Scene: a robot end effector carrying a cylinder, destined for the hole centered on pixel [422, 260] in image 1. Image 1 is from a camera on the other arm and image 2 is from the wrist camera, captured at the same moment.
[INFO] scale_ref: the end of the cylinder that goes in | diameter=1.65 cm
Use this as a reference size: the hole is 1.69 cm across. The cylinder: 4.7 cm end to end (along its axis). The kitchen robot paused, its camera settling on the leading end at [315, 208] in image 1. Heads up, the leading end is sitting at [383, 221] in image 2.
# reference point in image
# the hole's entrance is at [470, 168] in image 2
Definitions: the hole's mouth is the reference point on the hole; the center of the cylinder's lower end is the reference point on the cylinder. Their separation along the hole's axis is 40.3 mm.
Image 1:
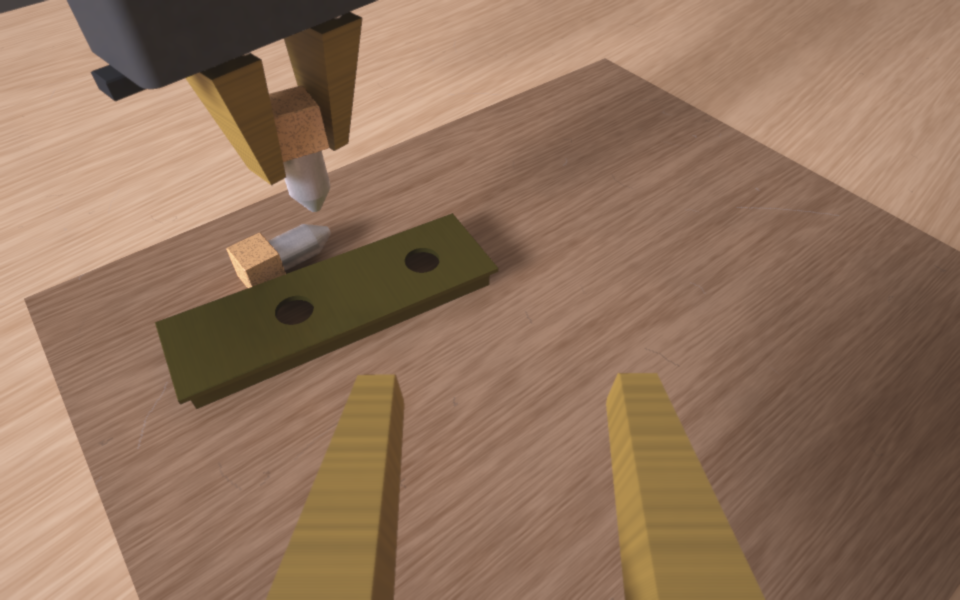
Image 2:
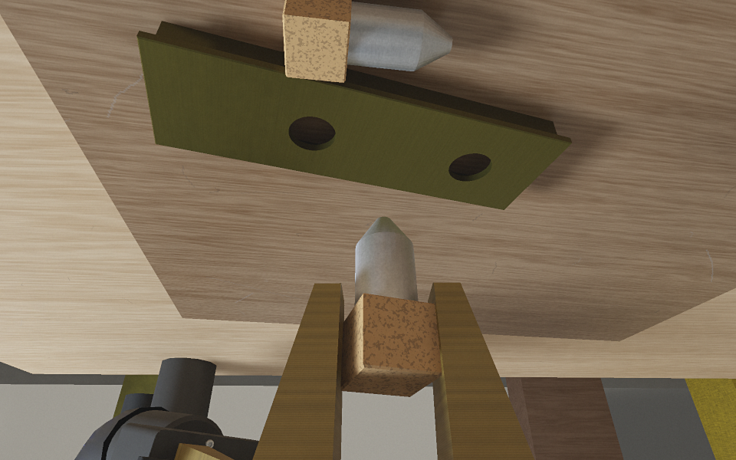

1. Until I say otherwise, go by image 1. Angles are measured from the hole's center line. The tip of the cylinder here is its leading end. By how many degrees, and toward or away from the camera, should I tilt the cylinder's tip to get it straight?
4 degrees, away from the camera.
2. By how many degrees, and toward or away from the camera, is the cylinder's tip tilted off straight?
4 degrees, toward the camera.
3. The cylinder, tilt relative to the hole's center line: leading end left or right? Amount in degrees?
2 degrees right
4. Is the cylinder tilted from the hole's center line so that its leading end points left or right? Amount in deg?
2 degrees right
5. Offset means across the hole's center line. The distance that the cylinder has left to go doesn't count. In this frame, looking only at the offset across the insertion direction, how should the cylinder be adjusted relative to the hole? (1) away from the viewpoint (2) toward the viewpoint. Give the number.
1
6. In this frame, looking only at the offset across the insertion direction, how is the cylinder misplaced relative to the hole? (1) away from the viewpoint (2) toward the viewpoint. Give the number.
2
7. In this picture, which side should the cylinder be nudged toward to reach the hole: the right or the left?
It should be nudged toward the right.
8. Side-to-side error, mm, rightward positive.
-42.6 mm
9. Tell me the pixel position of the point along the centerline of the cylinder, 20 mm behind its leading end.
[303, 167]
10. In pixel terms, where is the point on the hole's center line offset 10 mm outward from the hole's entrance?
[421, 244]
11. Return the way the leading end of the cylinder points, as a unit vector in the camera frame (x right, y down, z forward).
[0.03, 0.70, 0.72]
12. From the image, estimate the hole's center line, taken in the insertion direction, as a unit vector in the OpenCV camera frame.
[-0.02, 0.65, 0.76]
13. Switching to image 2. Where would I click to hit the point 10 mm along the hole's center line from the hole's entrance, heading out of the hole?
[473, 188]
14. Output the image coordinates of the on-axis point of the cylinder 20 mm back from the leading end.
[385, 280]
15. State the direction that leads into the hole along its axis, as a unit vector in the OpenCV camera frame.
[0.00, -0.85, 0.53]
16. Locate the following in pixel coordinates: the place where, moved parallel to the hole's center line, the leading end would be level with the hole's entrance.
[381, 124]
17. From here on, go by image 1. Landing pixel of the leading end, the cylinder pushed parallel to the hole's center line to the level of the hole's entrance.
[332, 275]
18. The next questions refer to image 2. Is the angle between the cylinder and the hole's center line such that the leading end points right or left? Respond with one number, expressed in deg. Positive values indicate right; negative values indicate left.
-1
